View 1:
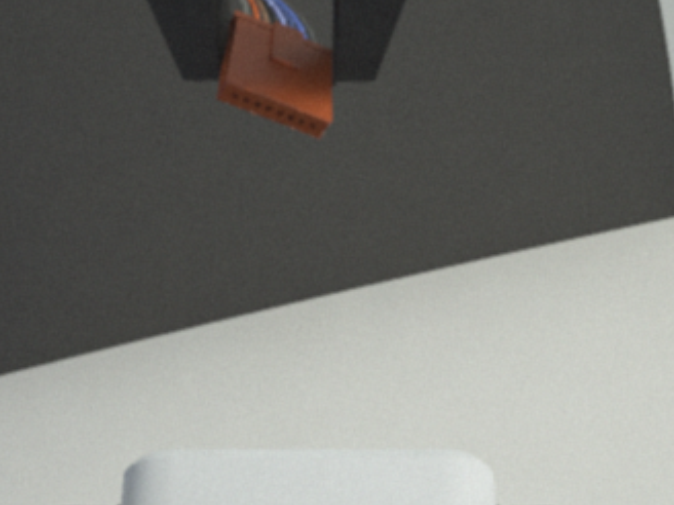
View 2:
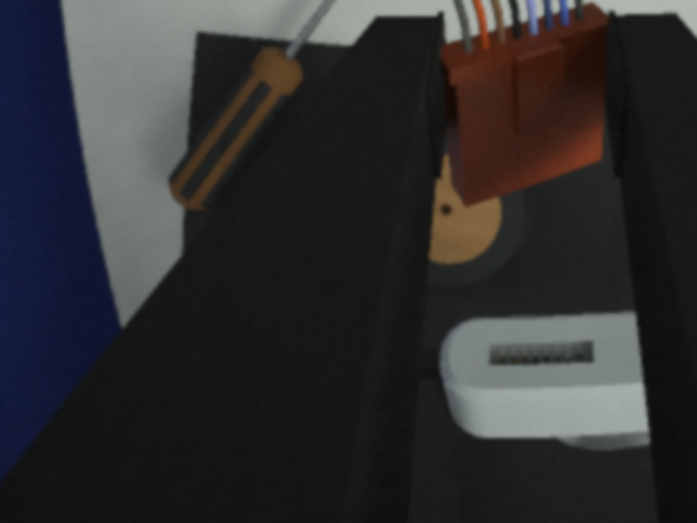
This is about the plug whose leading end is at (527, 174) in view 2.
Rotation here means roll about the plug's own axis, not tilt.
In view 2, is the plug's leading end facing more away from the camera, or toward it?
away
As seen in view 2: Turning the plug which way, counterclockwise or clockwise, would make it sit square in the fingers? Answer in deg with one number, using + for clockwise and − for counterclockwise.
27
